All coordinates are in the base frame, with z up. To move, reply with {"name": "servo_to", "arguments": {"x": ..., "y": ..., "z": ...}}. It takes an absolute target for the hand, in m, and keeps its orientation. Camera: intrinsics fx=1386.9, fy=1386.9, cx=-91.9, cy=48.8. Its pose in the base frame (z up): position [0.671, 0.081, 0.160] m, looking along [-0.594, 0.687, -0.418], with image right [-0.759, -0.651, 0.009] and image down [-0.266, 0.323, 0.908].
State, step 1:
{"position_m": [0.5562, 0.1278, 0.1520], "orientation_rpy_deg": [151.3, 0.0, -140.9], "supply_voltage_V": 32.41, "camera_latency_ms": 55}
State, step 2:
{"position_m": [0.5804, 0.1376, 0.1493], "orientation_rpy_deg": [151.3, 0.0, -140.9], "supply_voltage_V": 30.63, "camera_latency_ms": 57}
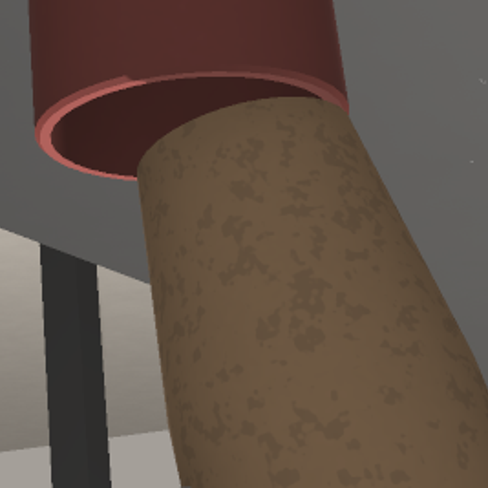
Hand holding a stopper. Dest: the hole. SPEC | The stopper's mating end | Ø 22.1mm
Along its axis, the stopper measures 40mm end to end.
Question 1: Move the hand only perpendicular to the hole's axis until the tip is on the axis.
{"name": "servo_to", "arguments": {"x": 0.5836, "y": 0.1402, "z": 0.1493}}

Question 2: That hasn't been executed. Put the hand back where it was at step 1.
{"name": "servo_to", "arguments": {"x": 0.5562, "y": 0.1278, "z": 0.1520}}

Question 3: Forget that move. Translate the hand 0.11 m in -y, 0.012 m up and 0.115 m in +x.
{"name": "servo_to", "arguments": {"x": 0.6954, "y": 0.0276, "z": 0.1613}}
